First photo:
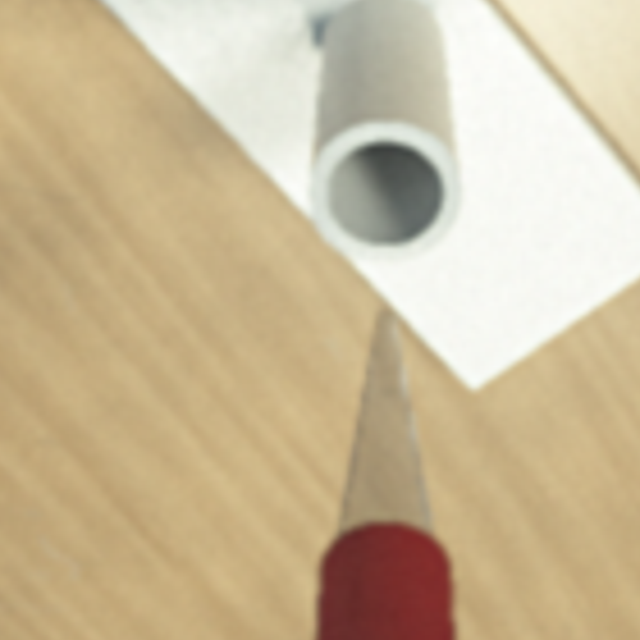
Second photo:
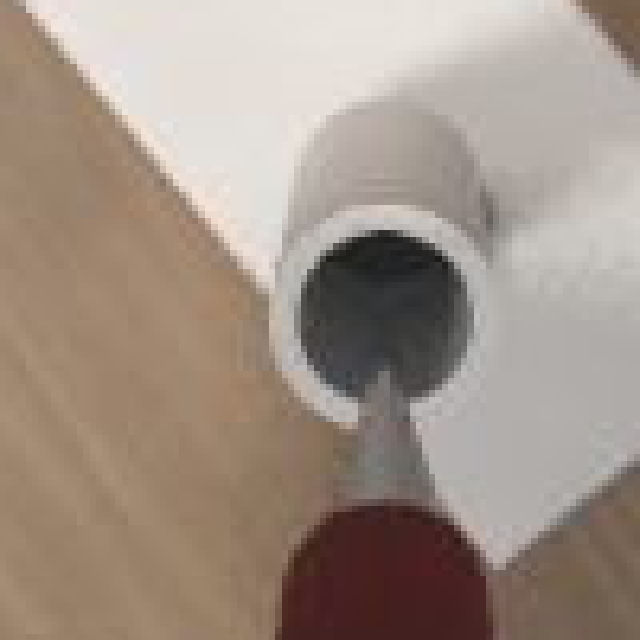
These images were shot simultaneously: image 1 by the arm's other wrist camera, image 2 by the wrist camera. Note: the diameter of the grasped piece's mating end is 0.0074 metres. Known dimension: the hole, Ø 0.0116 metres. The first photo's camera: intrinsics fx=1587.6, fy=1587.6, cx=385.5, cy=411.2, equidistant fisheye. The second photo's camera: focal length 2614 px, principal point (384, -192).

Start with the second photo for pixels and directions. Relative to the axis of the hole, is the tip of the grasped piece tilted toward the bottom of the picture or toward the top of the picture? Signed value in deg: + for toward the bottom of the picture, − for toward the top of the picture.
0.0
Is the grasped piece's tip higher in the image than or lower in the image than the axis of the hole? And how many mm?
1.7 mm higher
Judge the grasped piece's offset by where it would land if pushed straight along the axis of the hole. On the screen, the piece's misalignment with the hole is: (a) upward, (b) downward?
(a) upward
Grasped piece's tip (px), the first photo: (385, 315)
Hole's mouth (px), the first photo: (385, 194)
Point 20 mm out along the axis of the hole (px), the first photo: (386, 293)
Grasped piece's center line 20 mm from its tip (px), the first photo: (385, 445)
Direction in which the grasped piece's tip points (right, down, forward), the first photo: [0.00, -0.54, 0.84]
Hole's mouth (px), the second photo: (384, 318)
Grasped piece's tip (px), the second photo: (384, 380)
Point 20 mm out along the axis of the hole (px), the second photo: (383, 405)
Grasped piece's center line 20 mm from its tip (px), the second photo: (384, 491)
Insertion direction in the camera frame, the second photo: [0.00, -0.06, 1.00]
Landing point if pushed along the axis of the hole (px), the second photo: (385, 292)
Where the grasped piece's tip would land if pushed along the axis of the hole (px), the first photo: (384, 210)
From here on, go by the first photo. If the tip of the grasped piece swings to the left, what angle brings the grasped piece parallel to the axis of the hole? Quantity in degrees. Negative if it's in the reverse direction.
0.1
